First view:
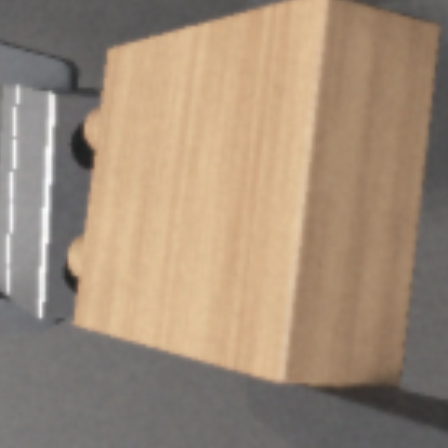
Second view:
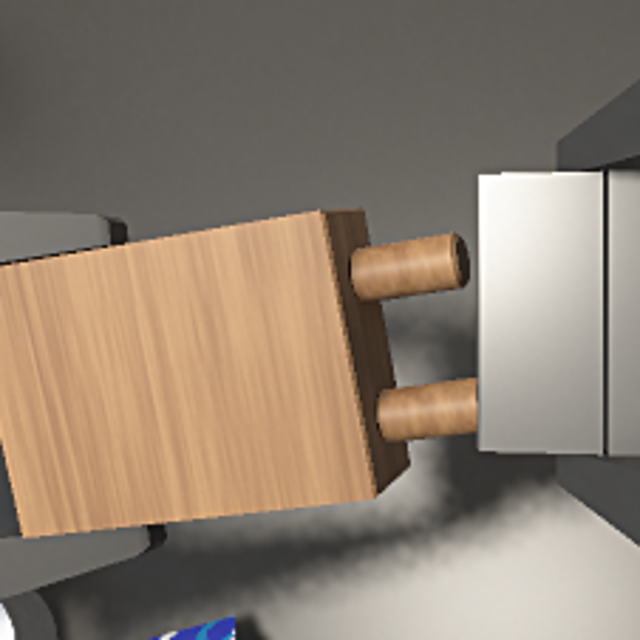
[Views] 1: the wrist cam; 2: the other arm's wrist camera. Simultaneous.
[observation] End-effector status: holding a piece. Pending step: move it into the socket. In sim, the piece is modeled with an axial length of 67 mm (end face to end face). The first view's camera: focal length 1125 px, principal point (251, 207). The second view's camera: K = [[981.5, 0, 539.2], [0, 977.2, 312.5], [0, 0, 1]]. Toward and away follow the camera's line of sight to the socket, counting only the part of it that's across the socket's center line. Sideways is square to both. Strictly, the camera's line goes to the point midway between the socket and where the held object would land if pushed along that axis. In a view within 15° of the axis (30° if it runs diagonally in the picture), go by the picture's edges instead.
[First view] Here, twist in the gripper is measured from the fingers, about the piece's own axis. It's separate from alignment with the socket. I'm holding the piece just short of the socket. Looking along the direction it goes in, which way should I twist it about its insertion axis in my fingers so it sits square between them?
Counterclockwise
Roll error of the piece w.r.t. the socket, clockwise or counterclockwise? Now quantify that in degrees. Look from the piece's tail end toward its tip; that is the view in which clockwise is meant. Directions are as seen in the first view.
Clockwise, 7°
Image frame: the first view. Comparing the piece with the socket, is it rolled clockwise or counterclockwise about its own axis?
Clockwise
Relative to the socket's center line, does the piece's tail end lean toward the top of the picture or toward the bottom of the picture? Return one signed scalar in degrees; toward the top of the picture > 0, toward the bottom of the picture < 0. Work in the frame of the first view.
8
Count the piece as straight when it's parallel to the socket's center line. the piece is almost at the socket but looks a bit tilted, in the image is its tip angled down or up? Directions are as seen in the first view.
its tip is angled down.
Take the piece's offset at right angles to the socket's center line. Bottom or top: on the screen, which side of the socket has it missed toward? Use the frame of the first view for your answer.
top
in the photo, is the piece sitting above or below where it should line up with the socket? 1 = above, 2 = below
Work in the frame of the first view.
1
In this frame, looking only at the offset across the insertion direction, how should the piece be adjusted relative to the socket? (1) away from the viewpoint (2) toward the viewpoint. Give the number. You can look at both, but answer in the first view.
1
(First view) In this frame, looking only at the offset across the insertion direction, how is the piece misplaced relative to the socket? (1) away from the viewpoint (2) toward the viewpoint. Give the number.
2
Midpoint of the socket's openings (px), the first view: (92, 207)
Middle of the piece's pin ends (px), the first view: (97, 193)
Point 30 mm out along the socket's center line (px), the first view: (179, 244)
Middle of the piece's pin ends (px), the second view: (476, 332)
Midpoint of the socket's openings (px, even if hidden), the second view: (490, 313)
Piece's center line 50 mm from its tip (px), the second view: (134, 381)
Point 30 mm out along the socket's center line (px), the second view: (275, 313)
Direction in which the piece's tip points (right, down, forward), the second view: [0.97, -0.14, -0.20]
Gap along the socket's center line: 1.9 mm
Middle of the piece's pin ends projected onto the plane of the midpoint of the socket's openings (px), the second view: (490, 332)
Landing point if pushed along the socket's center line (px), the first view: (92, 191)
